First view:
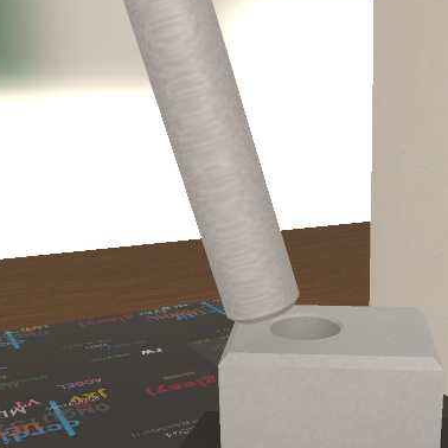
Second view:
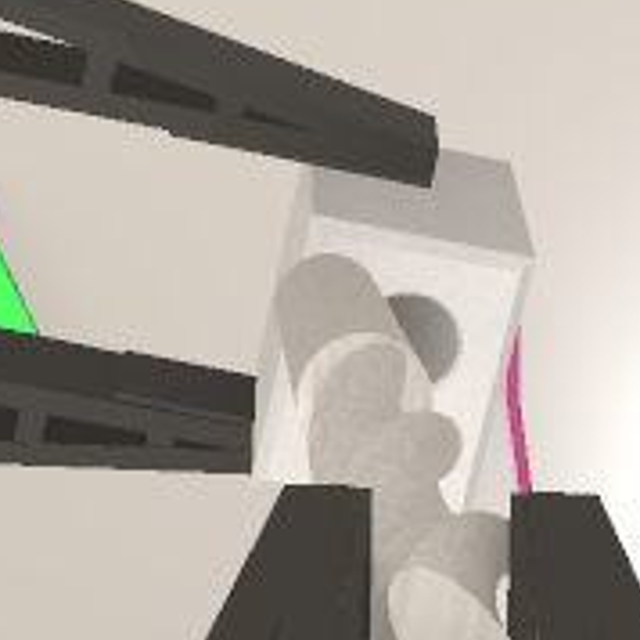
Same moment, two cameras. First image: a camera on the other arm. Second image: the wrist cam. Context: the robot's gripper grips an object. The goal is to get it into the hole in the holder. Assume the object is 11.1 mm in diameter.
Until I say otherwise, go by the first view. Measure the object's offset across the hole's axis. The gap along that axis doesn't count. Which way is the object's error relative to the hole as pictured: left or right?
Left

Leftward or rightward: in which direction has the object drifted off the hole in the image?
Leftward

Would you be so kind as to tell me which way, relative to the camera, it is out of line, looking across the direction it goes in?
Toward the camera

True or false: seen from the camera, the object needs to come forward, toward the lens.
False

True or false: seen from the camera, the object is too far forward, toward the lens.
True

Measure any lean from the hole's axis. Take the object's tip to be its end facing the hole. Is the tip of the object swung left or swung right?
It's swung right.

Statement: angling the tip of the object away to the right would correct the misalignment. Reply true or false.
false

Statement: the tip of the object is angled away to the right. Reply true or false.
true
